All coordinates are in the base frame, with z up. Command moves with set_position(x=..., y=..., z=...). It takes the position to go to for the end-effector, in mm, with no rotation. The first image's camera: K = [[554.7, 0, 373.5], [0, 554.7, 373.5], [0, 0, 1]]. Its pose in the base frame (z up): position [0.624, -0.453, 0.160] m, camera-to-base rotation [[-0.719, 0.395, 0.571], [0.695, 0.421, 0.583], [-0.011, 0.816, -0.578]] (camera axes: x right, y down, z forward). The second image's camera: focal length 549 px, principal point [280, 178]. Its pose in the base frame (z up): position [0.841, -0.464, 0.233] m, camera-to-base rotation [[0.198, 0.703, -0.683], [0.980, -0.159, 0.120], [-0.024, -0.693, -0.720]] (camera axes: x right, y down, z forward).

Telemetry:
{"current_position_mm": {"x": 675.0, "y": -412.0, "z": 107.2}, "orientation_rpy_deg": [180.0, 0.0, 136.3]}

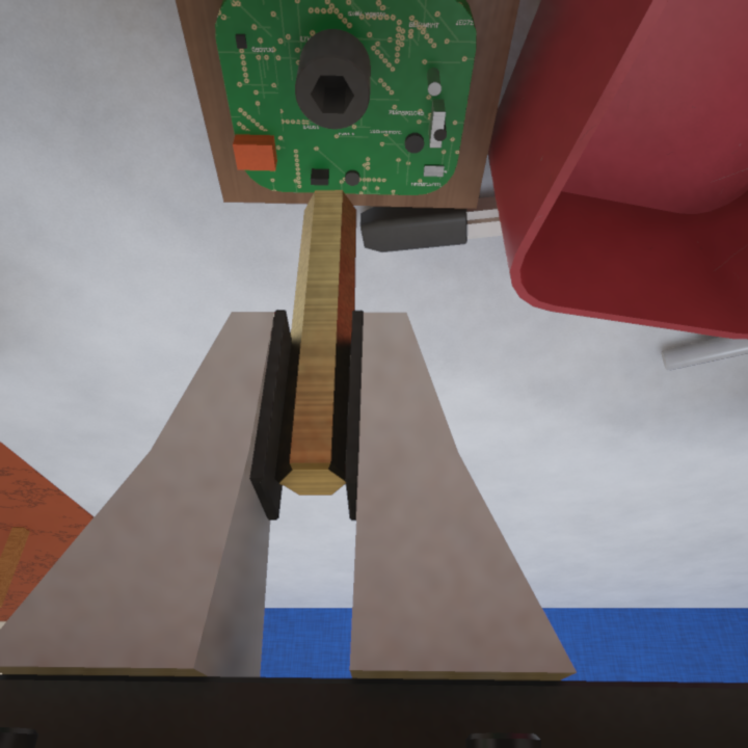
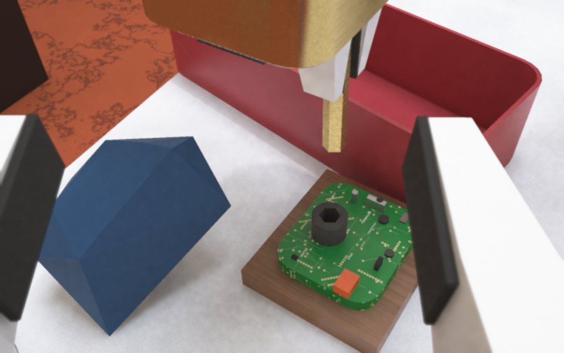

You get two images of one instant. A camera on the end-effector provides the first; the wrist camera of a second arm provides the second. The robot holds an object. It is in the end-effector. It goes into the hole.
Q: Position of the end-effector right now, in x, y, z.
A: {"x": 675.0, "y": -412.0, "z": 107.2}

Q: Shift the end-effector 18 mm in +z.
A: set_position(x=675.0, y=-412.0, z=125.2)

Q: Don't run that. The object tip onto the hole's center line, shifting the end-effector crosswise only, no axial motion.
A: set_position(x=677.2, y=-412.7, z=107.2)
